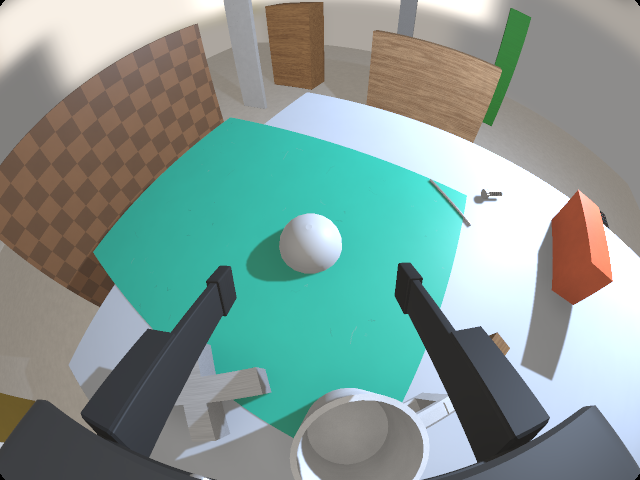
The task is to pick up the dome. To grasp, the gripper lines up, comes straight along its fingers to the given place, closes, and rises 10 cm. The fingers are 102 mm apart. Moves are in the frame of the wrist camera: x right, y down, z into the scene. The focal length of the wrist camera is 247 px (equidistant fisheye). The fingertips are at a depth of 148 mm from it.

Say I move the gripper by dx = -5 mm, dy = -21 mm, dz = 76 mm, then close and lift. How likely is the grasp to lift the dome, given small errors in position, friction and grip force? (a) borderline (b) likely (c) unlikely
c

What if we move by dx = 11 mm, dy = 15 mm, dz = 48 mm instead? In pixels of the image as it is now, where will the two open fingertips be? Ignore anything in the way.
[267, 290] and [391, 288]

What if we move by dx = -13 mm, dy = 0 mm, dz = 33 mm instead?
[233, 275] and [366, 273]

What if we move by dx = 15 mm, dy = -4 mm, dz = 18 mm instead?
[262, 273] and [407, 269]

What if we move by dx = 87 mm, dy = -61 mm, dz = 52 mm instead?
[359, 199] and [465, 201]
